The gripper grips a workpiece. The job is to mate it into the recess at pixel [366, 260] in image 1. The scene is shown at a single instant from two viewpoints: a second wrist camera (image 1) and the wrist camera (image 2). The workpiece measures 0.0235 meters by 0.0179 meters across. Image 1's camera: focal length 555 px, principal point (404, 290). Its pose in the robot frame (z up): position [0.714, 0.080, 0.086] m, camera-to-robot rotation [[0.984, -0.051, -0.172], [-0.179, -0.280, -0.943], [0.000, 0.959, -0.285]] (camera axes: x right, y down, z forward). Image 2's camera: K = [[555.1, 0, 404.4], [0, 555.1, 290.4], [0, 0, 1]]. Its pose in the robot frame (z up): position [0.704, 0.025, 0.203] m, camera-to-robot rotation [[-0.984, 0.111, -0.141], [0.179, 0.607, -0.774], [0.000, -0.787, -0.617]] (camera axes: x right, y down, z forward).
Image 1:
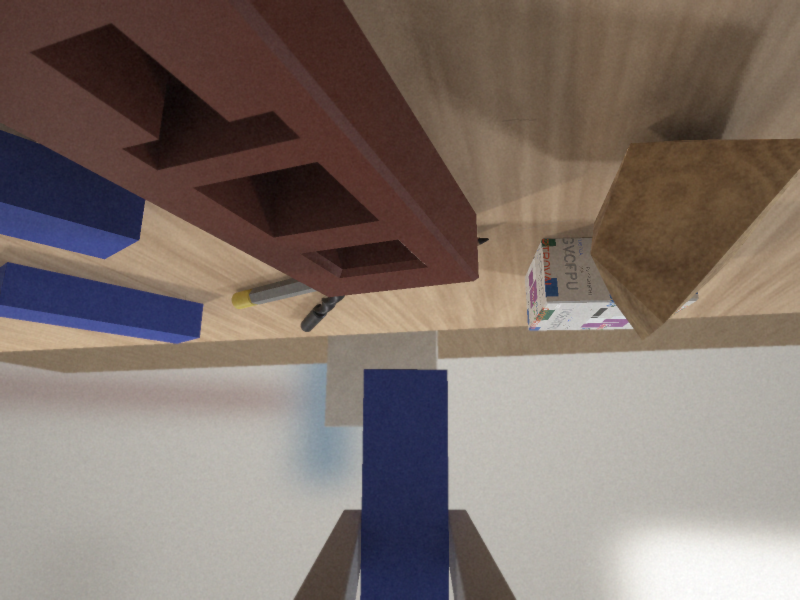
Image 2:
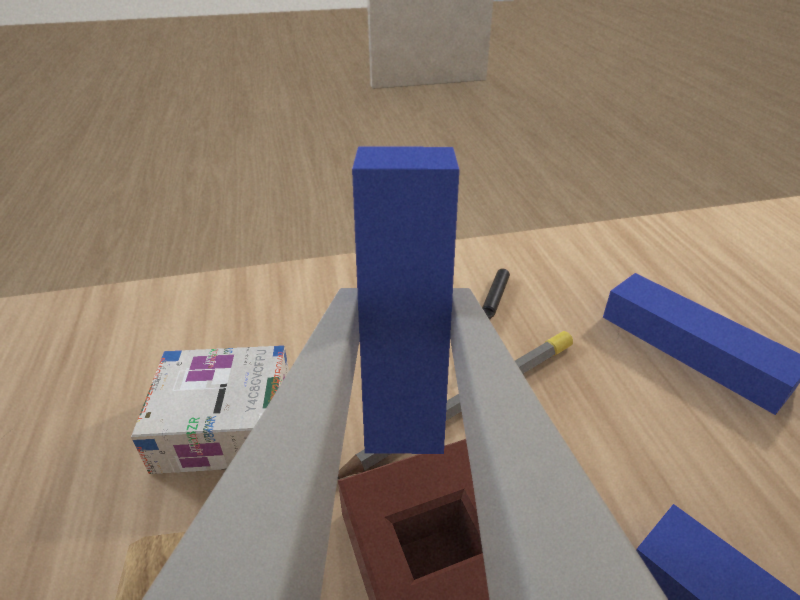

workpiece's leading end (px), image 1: (405, 369)
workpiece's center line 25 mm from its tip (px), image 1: (405, 456)
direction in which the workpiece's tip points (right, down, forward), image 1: [0.00, -0.99, 0.15]
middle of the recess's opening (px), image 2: (439, 533)
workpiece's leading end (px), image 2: (404, 432)
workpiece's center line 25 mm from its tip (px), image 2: (404, 368)
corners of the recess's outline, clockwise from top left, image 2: (392, 520), (461, 495), (488, 547), (414, 576)
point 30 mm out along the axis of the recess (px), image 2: (443, 478)
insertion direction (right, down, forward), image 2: [0.00, 0.79, 0.62]
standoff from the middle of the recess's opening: 28 mm
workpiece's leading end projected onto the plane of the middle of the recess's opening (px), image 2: (404, 483)
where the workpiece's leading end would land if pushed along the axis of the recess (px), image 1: (405, 280)
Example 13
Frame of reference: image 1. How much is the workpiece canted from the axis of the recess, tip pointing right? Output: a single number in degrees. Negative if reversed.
0
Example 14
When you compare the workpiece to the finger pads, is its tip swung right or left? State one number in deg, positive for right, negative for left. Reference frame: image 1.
0
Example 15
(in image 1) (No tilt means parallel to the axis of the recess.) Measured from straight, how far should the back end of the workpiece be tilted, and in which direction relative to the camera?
8°, toward the camera
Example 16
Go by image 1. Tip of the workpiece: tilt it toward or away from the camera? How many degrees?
Away, 8°
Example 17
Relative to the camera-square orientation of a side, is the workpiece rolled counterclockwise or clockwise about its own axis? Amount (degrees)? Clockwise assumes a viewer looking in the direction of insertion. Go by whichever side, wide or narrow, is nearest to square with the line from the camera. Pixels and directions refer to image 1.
0 degrees
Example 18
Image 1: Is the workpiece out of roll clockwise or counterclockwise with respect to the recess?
clockwise
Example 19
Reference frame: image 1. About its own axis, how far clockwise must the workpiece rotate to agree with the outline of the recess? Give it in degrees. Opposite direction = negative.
-21
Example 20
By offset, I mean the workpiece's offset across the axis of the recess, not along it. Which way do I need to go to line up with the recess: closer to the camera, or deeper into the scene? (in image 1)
Closer to the camera.
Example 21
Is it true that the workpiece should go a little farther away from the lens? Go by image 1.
No
